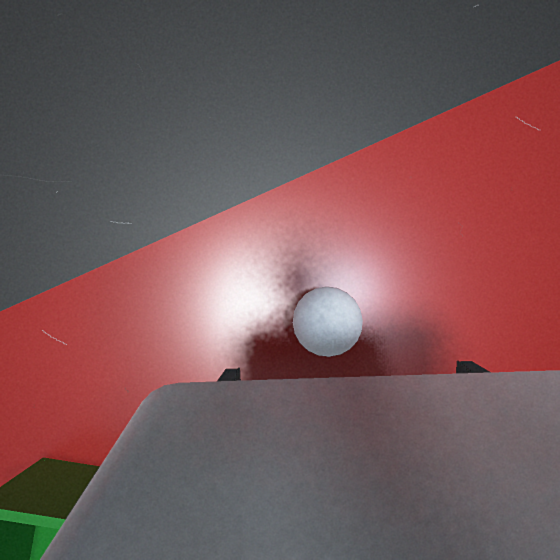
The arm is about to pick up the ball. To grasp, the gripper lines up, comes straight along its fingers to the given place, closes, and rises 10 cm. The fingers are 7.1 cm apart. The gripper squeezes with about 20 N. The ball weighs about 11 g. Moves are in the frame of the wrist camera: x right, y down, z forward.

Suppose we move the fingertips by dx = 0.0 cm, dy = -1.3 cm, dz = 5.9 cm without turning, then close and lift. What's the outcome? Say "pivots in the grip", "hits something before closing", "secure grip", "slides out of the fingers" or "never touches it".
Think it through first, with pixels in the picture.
Open fingertips: [252, 319] and [398, 315]
Their height above the table: 1.0 cm
Way in: clear.
The fingers overlap it by 2.3 cm from their tips.
Width at the pads: 3.2 cm
Once gripped, the pads press on it head-on.
Weight: about 11 g
Center of mass: [327, 321]
The pads can hold that.
Answer: secure grip
